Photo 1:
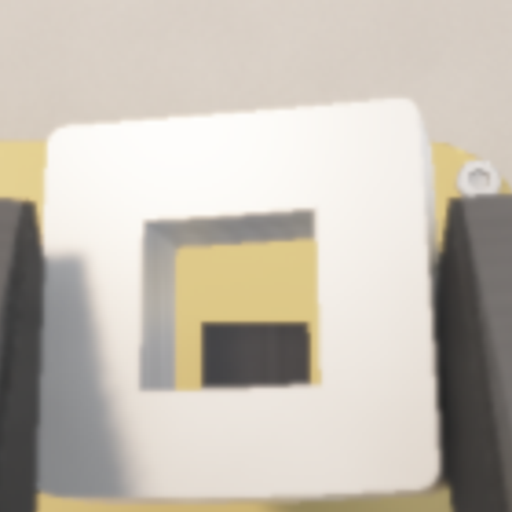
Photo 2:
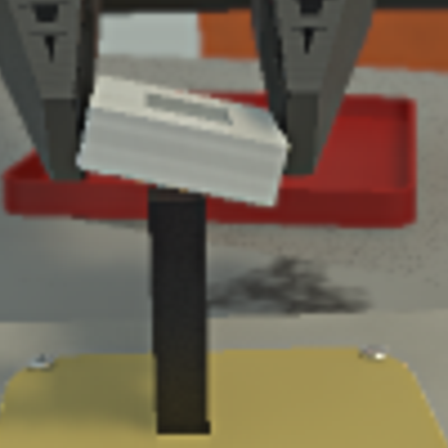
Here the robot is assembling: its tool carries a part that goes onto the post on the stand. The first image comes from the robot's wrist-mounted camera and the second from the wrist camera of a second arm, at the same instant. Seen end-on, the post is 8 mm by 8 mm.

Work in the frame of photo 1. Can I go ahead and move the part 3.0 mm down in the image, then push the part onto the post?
No. Tilt the part's upper end 13° right, pivoting on its bottom. Then make that move, and guide it straight on.
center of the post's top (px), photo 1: (255, 374)
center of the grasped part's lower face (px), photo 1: (257, 322)
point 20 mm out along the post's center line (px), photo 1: (258, 321)
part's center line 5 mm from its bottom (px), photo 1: (240, 309)
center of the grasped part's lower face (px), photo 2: (175, 165)
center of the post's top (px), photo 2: (176, 193)
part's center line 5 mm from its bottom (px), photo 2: (182, 131)
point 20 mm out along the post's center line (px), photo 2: (173, 53)
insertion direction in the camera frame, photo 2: [0.01, 0.94, 0.33]
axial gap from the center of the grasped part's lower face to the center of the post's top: 4.8 mm
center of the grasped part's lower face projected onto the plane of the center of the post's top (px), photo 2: (175, 199)
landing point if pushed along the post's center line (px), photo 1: (256, 335)

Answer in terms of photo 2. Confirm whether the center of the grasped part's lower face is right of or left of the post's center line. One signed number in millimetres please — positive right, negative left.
-0.1

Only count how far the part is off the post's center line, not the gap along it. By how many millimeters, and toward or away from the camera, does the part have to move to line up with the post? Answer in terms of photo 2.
3.0 mm away from the camera.
